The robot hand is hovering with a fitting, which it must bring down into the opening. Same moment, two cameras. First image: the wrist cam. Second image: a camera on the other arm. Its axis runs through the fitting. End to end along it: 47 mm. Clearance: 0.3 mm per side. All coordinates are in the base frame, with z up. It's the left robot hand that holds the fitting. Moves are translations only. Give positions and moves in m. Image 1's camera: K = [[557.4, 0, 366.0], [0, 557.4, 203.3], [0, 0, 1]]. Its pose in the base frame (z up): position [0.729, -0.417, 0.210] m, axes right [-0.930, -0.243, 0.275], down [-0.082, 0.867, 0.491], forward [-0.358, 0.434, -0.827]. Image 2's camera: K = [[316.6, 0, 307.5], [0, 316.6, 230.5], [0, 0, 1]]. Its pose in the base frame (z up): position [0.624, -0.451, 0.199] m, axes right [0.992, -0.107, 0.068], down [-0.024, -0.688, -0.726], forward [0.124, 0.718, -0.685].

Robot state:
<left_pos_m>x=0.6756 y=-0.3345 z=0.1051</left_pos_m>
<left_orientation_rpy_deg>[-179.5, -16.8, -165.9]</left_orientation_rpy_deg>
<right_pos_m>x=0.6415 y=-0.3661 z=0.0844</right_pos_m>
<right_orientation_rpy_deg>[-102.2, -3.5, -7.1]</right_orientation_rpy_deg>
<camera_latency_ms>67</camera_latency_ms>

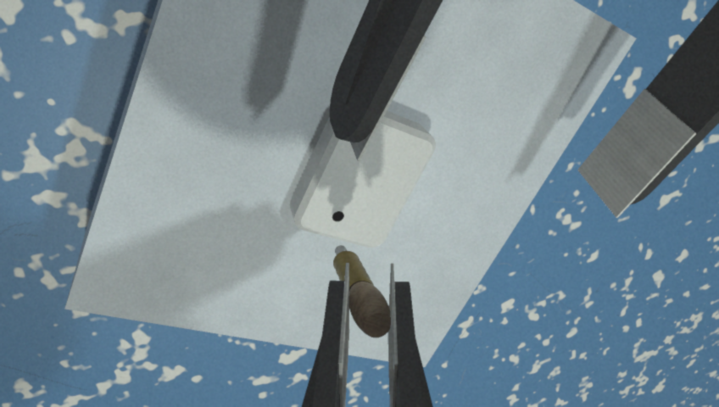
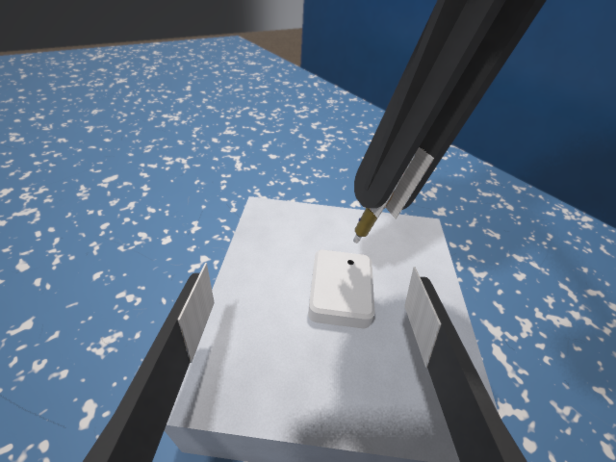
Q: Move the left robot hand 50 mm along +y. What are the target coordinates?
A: x=0.6756 y=-0.2845 z=0.1051

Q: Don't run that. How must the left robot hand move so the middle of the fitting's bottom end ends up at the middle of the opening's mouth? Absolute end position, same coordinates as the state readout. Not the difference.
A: x=0.6739 y=-0.3386 z=0.0912
